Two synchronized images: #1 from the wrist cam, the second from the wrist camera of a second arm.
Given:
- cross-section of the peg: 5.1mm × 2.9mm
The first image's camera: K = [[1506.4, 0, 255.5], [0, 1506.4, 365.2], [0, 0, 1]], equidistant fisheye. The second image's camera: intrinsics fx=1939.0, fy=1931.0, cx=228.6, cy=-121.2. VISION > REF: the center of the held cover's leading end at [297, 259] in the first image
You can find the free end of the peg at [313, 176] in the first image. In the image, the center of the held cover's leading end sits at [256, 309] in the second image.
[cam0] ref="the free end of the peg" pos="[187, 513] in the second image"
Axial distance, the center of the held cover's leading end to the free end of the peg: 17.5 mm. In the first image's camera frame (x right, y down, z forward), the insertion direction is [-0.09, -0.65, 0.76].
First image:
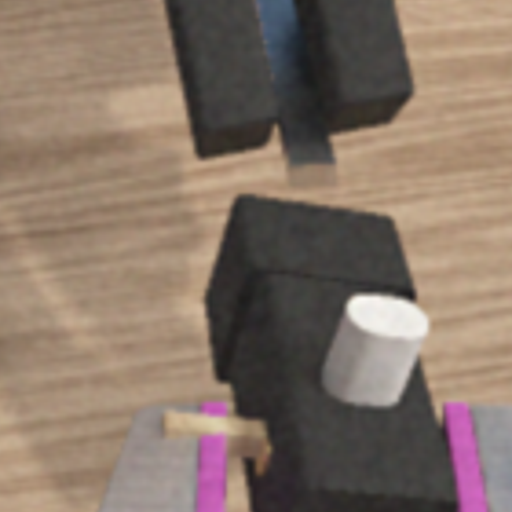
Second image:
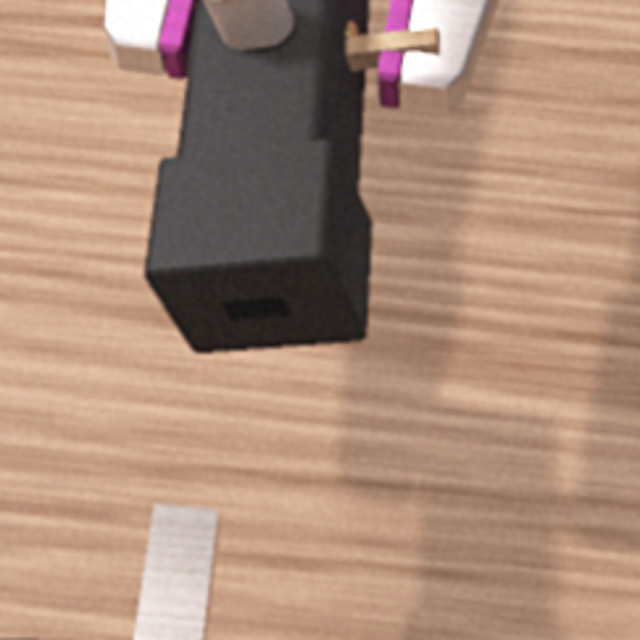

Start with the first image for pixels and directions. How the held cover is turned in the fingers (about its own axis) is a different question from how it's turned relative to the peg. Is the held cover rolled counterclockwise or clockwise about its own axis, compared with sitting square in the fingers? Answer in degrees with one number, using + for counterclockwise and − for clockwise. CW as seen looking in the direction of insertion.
-15
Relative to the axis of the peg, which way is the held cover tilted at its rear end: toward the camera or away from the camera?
Away
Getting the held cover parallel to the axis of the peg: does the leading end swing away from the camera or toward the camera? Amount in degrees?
Away, 2 degrees
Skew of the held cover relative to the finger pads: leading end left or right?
Left
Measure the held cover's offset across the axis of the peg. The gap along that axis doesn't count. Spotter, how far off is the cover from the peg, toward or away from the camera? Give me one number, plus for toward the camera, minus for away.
+2.6 mm
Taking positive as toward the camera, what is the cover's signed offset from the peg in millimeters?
+2.6 mm
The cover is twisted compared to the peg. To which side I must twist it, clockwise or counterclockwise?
Counterclockwise
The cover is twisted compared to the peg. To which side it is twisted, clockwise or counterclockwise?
Clockwise
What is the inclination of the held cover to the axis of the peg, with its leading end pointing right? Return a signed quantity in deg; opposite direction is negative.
-1
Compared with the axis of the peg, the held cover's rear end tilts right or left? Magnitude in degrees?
Right, 1 degree
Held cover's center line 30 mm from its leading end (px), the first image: [346, 481]
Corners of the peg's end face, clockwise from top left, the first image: [289, 166], [337, 163], [336, 186], [289, 188]
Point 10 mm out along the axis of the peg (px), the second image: [203, 398]
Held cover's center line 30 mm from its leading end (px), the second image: [282, 31]
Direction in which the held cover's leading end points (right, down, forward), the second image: [-0.09, 0.73, -0.67]
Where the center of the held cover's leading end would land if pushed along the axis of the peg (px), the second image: [232, 507]
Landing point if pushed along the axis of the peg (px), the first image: [279, 162]
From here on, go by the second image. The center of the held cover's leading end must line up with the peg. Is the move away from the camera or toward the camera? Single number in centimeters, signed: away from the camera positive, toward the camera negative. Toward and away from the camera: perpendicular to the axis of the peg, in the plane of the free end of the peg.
0.24
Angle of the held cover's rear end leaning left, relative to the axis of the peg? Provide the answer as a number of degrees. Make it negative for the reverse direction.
1
